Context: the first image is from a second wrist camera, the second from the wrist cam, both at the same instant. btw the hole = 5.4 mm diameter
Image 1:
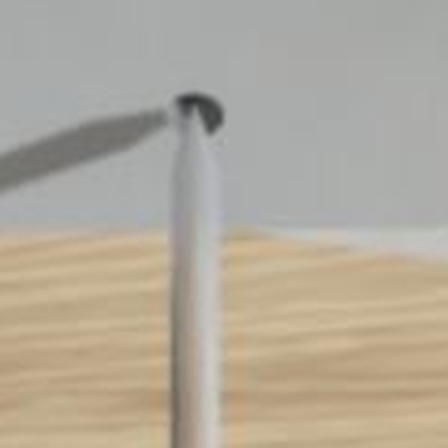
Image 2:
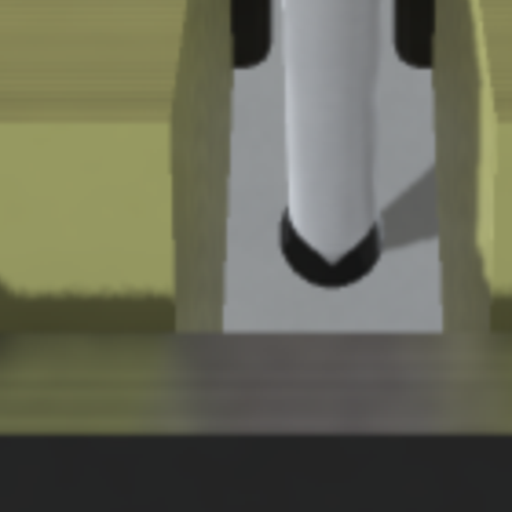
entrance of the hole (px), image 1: (194, 115)
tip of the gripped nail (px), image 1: (194, 107)
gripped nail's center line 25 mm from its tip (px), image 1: (194, 381)
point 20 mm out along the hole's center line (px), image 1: (187, 299)
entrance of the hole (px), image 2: (331, 234)
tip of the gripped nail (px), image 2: (332, 257)
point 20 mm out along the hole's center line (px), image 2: (345, 187)
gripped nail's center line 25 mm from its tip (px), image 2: (332, 37)
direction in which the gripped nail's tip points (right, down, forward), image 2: [0.00, 0.56, 0.83]
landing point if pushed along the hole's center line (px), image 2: (332, 258)
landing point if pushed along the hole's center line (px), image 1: (194, 105)
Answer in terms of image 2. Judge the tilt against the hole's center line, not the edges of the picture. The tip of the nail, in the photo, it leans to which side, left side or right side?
right
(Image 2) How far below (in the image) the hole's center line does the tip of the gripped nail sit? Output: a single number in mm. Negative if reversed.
1
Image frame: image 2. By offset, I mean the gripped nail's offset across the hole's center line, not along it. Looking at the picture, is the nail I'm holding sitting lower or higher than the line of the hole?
lower
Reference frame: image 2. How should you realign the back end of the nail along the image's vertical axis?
Tilt it down
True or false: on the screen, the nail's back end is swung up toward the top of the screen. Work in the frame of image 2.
True
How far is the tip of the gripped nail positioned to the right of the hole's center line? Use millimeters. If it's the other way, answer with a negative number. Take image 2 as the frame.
0
